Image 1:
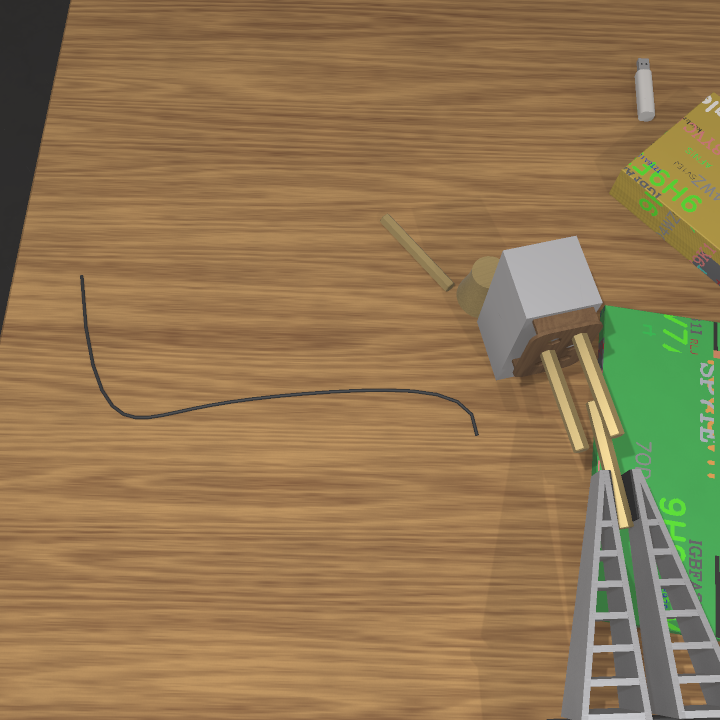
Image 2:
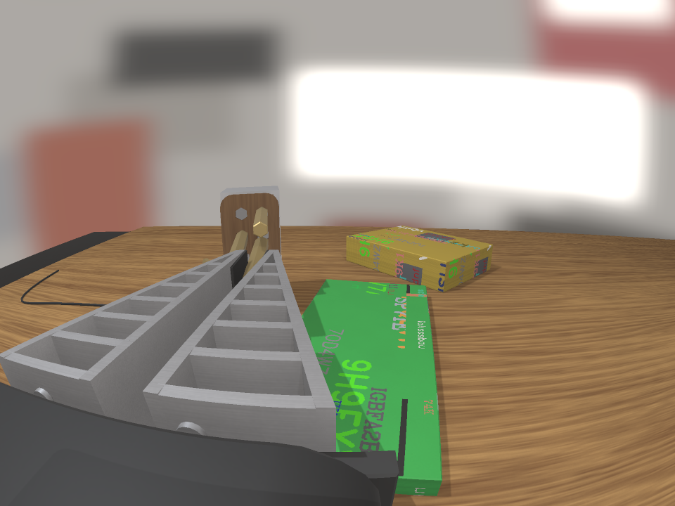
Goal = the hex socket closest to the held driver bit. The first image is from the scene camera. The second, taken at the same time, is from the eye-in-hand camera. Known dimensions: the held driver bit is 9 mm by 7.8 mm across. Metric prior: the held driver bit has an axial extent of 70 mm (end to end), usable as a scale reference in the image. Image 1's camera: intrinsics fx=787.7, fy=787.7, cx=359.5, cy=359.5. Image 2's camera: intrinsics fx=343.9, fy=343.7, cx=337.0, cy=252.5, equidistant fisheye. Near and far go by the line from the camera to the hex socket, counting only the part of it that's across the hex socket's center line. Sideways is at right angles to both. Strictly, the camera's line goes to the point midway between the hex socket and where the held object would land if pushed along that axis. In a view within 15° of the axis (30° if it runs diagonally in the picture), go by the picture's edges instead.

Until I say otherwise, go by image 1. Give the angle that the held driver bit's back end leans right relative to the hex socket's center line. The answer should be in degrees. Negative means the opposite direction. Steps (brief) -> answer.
Tip at [593, 401]
50 mm back along its center line: [616, 490]
If it were straight, that would be at [625, 488]
The difference has a component of 9.4 px left
At about 1.94 px/mm, that's 9.4 / 1.94 = 4.8 mm
Its back end leans asin(4.8 / 50) = 6° that way, so its tip points right
Answer: -6
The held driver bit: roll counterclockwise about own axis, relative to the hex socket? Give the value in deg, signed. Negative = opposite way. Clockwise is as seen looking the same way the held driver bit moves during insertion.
0
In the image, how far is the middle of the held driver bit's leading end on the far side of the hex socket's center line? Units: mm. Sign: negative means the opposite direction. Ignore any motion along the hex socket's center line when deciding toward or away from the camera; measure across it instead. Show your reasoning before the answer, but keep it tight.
Image 1: tip at [593, 401], hex socket at [571, 347]
Image 2: tip at [262, 242], hex socket at [262, 235]
Let g be the gap along the axis, d the offset away from image 1's camera, and s the offset to the right in image 1
s ≈ 1.0 mm
In image 1 it looks 32.0 mm out along the axis: 0.95 g + 0.31 d = 32.0
In image 2 it looks 4.6 mm out along the axis: 0.21 g + 0.87 d - 0.45 s = 4.6
Solving: g = 34.5 mm, d = -2.5 mm
Answer: -2.5
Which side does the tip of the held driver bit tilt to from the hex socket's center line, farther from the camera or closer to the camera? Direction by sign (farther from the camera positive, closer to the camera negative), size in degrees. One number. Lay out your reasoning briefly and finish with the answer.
If it were straight, the held driver bit would be seen about 76° from end-on
It's seen about 78° from end-on
Its back end leans 78 - 76 = 2° farther from the camera, so its tip points closer to the camera
Answer: -2
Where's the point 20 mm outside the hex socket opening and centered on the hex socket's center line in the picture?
[583, 379]
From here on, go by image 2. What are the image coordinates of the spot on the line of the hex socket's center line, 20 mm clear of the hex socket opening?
[262, 241]
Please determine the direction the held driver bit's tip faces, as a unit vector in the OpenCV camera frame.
[-0.12, -0.33, 0.93]
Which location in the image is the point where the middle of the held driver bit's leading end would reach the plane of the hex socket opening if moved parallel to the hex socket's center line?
[262, 231]
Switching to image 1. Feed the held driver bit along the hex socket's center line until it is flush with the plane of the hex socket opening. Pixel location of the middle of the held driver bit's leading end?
[572, 345]
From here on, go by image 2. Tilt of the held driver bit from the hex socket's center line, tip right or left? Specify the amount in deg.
right, 4°
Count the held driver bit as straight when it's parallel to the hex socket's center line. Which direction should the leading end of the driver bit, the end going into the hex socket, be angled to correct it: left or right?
left
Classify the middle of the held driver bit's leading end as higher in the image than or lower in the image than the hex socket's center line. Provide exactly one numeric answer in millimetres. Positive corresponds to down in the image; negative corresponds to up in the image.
-2.9
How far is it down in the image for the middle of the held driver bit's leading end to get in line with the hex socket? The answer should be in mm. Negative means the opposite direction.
2.9
